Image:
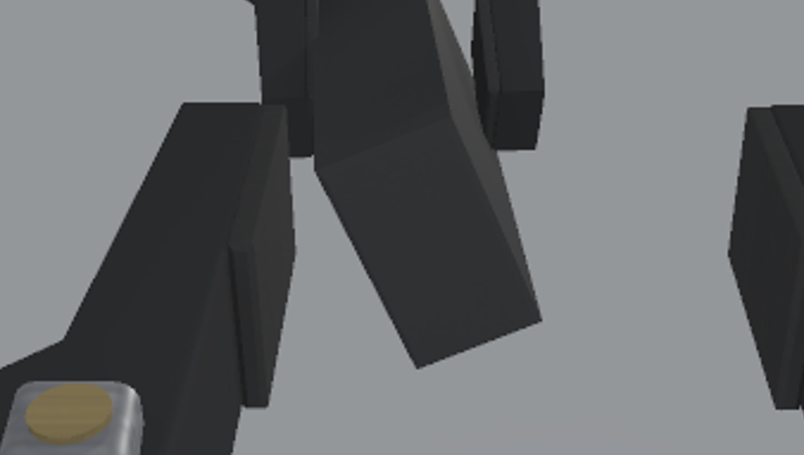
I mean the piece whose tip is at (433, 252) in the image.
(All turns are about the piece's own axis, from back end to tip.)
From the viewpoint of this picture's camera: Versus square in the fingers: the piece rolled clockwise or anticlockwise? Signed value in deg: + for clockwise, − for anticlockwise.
-22
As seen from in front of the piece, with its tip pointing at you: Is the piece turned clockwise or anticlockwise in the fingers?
Anticlockwise
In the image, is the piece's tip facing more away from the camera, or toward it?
Toward
